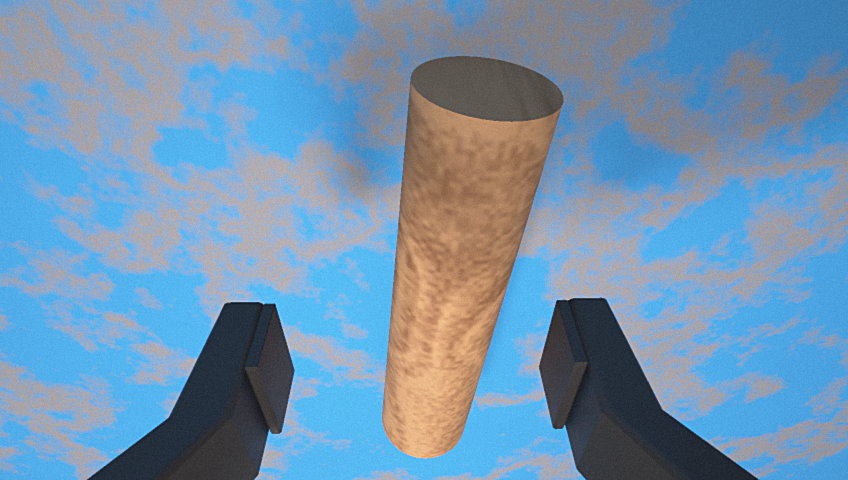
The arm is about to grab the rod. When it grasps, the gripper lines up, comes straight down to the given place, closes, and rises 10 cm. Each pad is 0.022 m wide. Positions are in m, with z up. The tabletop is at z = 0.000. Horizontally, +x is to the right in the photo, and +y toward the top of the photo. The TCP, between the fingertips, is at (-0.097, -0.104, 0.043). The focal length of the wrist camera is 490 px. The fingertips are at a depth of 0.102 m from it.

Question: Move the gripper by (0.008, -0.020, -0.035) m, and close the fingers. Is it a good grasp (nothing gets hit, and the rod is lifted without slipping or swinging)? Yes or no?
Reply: Yes
